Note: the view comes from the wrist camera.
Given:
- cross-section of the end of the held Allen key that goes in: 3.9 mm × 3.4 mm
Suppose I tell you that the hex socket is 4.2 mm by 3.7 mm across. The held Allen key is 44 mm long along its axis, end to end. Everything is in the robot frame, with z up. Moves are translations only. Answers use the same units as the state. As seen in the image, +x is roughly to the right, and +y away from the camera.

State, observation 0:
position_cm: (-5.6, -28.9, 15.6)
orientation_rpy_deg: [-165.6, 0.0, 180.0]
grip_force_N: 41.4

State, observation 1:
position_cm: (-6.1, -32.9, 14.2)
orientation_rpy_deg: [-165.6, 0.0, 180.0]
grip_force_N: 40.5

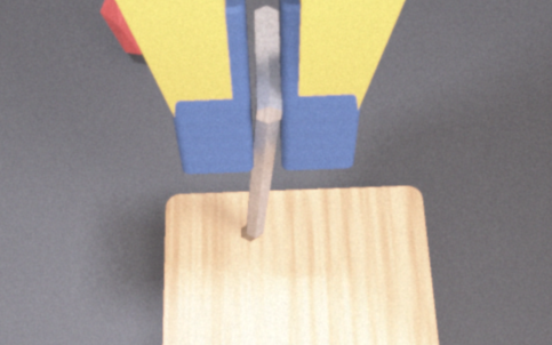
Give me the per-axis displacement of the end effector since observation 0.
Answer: (-0.5, -4.0, -1.4)
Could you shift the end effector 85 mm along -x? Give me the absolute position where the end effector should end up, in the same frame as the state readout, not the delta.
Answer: (-14.6, -32.9, 14.2)
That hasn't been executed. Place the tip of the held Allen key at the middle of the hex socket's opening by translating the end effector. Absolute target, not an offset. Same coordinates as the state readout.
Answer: (-6.2, -32.9, 14.0)
